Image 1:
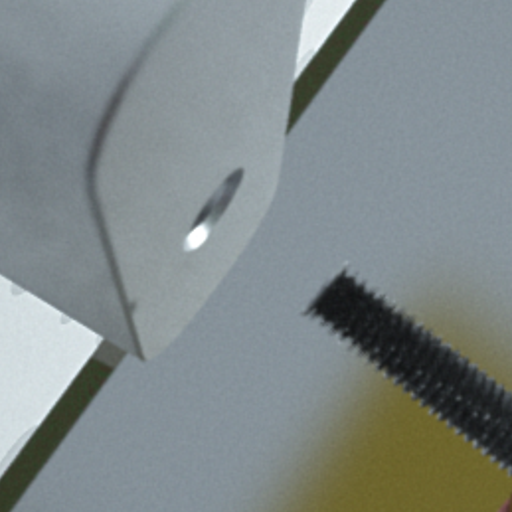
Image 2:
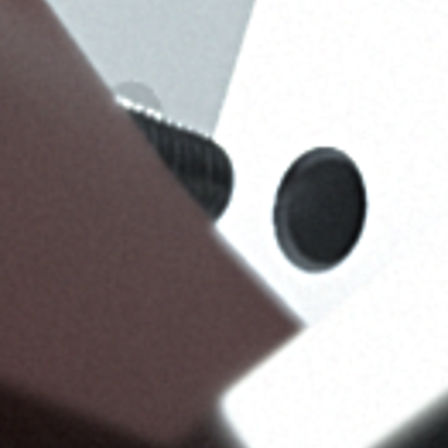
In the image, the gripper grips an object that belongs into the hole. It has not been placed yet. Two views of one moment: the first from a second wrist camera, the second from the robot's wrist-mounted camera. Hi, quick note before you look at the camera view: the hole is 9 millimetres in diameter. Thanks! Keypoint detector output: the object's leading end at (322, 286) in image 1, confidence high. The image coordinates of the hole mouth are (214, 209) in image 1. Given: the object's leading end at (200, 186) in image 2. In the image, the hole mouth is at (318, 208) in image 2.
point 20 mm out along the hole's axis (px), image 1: (372, 311)
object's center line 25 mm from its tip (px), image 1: (499, 424)
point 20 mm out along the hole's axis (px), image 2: (140, 159)
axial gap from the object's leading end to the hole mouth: 14.1 mm
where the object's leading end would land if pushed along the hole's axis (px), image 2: (324, 219)
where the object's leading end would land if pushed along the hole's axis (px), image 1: (209, 214)
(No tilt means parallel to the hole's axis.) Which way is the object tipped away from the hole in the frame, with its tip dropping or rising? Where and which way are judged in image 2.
dropping
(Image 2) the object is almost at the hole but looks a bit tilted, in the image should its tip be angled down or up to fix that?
its tip should be angled up.
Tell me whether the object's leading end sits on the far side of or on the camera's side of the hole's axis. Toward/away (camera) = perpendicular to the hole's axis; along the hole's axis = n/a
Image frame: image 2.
camera's side
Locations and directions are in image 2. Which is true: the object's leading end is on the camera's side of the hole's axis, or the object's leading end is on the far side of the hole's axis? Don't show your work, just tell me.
camera's side
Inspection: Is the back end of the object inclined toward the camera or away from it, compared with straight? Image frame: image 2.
The back end is inclined 5° toward the camera.
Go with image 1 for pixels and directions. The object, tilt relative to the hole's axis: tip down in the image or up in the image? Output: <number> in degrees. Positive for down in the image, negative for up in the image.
-5
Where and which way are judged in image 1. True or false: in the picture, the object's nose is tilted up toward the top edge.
True
